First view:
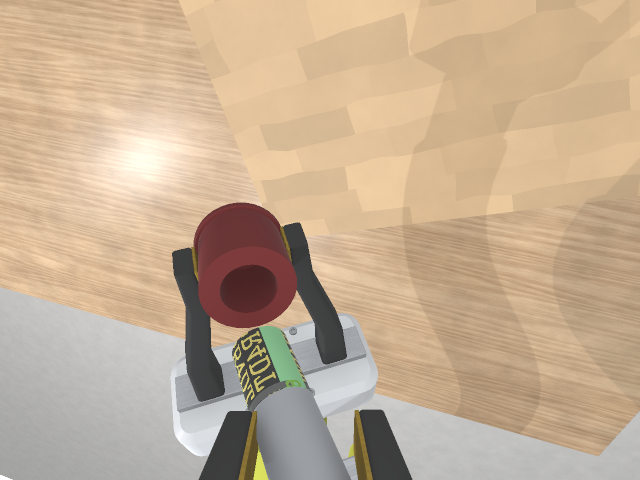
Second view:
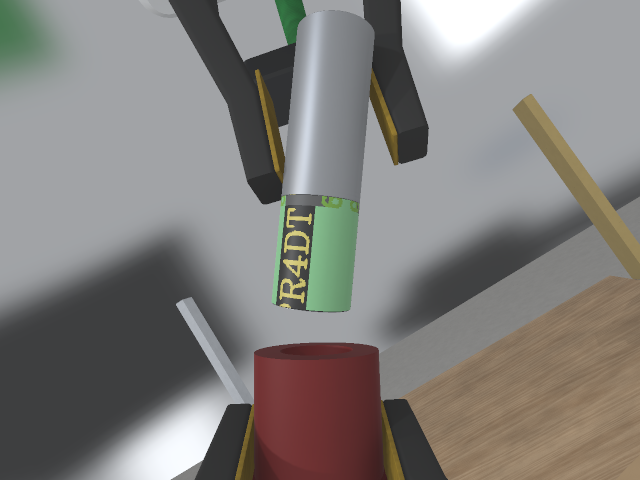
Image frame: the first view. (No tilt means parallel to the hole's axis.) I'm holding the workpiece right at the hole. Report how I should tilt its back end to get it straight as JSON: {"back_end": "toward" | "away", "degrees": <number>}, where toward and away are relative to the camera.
{"back_end": "toward", "degrees": 5}
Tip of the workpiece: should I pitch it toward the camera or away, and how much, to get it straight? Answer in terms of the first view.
Away, 5°
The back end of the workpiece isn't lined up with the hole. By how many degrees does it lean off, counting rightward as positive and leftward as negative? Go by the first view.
+7°
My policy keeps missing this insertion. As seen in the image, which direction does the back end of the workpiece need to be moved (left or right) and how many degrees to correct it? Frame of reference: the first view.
Left, 7 degrees
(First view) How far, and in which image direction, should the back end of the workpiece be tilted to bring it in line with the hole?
7° to the left
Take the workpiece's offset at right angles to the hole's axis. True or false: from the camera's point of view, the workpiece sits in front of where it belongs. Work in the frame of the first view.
False
